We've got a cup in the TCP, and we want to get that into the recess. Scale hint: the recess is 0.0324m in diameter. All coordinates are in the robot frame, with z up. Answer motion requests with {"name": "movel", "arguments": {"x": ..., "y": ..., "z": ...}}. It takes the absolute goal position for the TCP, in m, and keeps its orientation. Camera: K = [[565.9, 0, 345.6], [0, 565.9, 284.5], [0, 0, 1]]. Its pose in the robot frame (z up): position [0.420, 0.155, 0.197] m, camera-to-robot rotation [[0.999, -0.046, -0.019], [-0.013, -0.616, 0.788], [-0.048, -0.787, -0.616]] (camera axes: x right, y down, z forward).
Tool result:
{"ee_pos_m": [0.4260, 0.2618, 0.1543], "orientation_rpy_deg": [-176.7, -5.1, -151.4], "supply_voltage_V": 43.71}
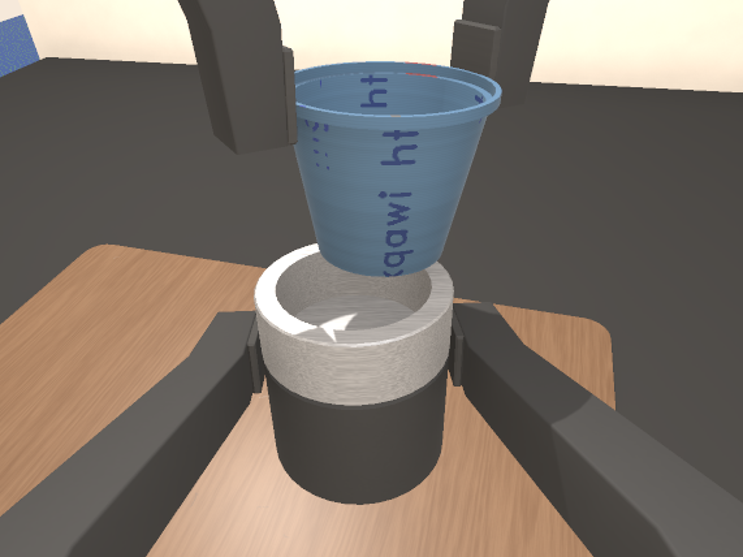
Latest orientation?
[-176.7, -5.1, -151.4]
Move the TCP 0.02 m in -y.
{"name": "movel", "arguments": {"x": 0.4260, "y": 0.2418, "z": 0.1543}}
